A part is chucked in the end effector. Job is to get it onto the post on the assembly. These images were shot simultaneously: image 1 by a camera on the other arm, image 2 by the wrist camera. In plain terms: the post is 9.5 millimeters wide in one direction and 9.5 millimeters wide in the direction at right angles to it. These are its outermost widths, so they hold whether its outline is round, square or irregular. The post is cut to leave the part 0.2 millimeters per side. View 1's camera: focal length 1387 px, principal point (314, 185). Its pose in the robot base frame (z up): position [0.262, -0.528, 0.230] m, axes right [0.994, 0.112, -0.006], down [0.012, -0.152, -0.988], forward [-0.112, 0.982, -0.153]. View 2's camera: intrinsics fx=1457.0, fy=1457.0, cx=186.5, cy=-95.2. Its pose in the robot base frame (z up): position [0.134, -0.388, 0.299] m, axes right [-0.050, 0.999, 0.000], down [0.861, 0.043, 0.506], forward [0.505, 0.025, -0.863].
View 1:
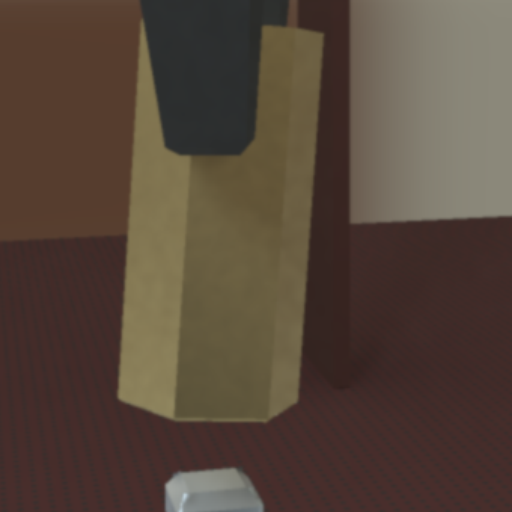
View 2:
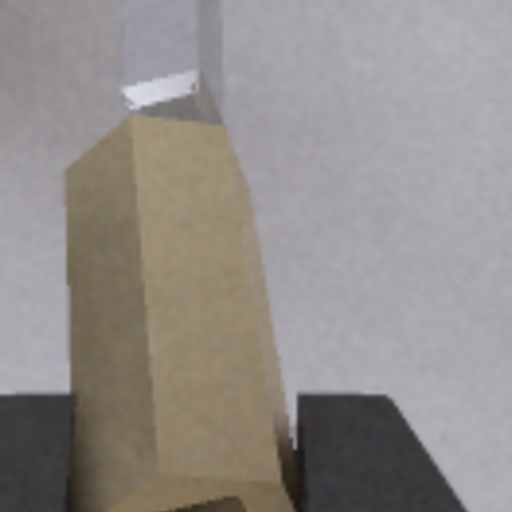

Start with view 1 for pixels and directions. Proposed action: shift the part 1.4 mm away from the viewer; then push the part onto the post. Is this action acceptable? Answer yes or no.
No. Tilt the part's back end 5° to the left and 4° toward the viewer, pivoting on its leading end. Then make that move, and push it straight on.
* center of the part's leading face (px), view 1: (209, 402)
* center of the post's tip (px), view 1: (213, 480)
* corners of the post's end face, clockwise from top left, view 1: (172, 471), (241, 465), (255, 489), (183, 496)
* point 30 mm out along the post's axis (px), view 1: (208, 211)
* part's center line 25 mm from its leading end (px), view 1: (224, 171)
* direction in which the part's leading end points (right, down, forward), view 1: [-0.07, 1.00, 0.07]
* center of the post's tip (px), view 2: (173, 122)
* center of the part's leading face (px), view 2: (158, 178)
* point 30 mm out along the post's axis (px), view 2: (170, 332)
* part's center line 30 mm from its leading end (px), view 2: (183, 430)
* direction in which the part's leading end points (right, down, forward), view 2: [-0.09, -0.56, 0.82]
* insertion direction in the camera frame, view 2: [0.00, -0.51, 0.86]
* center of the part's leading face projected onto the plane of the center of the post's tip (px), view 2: (160, 121)
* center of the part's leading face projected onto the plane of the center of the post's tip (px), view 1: (210, 484)
